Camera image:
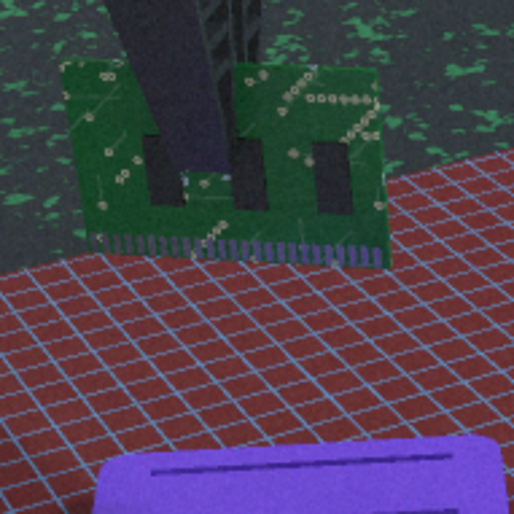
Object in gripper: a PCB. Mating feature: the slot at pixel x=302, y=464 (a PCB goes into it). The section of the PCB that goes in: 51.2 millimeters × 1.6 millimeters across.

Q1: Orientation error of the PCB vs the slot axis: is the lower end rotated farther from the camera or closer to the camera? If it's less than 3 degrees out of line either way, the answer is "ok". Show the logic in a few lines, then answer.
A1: If it were straight, the PCB would be seen about 64° from end-on
It's seen about 63° from end-on
Its tail end leans 64 - 63 = 1° closer to the camera, so its lower end points farther from the camera
Answer: ok
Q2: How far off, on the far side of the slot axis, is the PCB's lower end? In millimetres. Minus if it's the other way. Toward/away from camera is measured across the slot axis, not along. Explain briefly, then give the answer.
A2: Lower end at [238, 259], slot at [302, 464]
Gap along the axis ≈ 38.2 mm
Pushed straight in, it lands at [257, 460]
Its miss has a component of 7.8 px farther from the camera
Scale that way ≈ 3.03 px/mm
Offset = 7.8 / 3.03 = 2.6 mm
Answer: 2.6
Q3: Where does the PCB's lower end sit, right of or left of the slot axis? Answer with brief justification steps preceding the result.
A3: Lower end at [238, 259], slot at [302, 464]
Gap along the axis ≈ 38.2 mm
Pushed straight in, it lands at [257, 460]
Its miss has a component of 44.6 px left
Scale that way ≈ 5.87 px/mm
Offset = 44.6 / 5.87 = 7.6 mm
Answer: left
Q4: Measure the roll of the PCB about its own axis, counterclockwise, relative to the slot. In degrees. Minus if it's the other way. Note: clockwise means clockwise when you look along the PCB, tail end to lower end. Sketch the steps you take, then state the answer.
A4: Across its lower end, its midline runs from [94, 251] to [387, 267]
Matched to the slot, that would run from [85, 271] to [392, 247]
So it's rolled about 16° clockwise
Answer: -16
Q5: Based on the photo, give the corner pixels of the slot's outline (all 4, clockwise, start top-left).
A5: [152, 469], [451, 453], [451, 459], [152, 475]
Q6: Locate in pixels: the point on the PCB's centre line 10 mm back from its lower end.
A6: [232, 204]
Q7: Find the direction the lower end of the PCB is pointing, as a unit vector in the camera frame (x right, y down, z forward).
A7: [0.07, 0.85, 0.53]
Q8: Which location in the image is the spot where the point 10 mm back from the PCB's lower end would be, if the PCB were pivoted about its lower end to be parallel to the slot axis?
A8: [233, 203]
